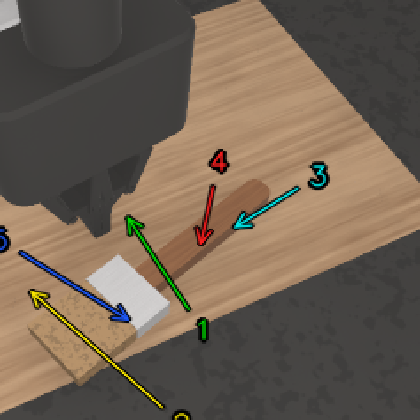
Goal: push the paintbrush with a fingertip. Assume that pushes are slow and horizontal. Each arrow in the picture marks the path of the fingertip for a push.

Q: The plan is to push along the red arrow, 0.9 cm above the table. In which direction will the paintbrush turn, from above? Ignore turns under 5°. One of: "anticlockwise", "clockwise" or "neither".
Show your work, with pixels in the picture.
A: The push goes from [213, 186] to [200, 243].
In the picture, it goes mostly down.
The center of mass is at [144, 283].
The push's line passes right of the center of mass.
Pushing down, right of the center of mass, turns it clockwise.
Answer: clockwise
